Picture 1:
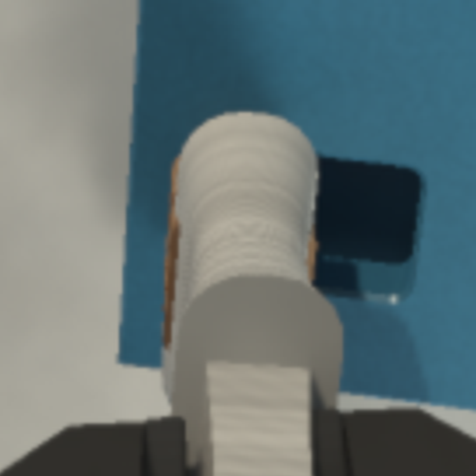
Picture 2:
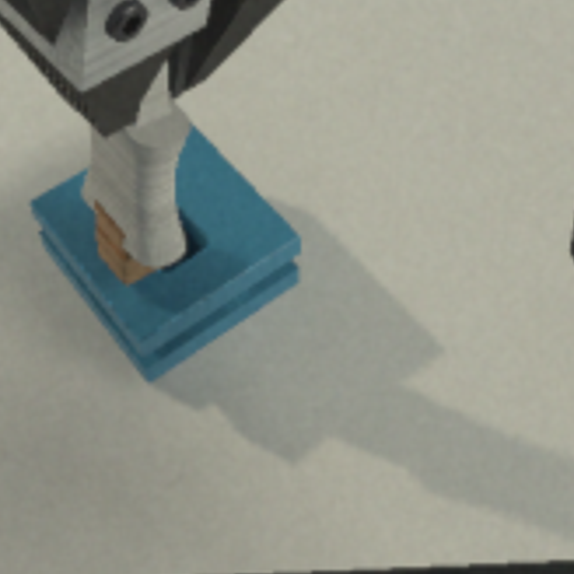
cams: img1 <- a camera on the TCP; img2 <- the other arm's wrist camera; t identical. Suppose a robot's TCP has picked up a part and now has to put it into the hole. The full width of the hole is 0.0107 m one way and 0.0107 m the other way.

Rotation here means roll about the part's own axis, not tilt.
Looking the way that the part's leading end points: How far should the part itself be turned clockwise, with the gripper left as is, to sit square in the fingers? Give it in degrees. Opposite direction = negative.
-8
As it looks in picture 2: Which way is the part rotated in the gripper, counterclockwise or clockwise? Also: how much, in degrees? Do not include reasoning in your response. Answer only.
Clockwise, 8 degrees
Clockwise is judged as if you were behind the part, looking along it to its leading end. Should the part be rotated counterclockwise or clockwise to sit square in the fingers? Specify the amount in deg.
Counterclockwise, 8 degrees
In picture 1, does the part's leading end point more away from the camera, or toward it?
Away
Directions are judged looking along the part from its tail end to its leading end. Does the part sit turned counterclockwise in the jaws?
No
